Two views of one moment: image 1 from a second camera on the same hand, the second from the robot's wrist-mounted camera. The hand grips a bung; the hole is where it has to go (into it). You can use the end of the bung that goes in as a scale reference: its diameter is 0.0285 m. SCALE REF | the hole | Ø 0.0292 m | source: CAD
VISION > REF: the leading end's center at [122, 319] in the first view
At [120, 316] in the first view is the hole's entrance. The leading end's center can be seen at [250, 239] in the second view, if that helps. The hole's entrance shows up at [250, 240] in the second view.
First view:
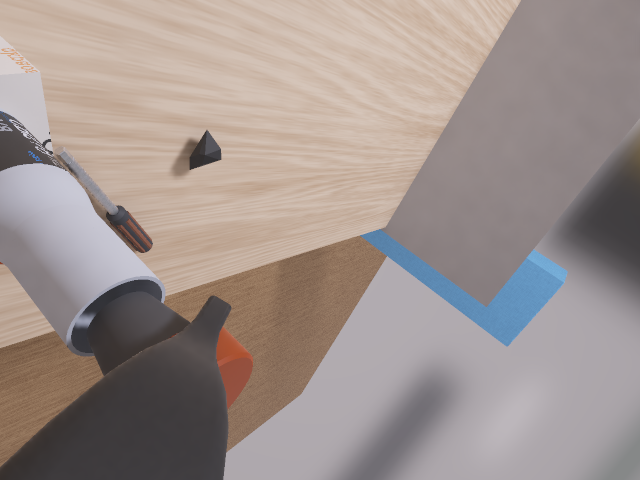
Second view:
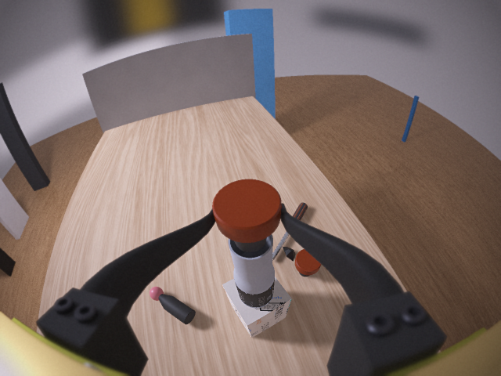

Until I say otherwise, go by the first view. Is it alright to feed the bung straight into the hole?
Yes. It's lined up and straight, so push it straight in.
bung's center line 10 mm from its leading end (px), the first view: [140, 340]
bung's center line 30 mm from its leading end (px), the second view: [247, 211]
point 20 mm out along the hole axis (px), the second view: [248, 222]
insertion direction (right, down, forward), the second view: [0.06, 0.73, 0.68]
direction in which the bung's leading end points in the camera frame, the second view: [0.06, 0.73, 0.68]
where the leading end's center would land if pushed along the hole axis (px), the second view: [250, 240]
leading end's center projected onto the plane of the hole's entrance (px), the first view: [120, 316]
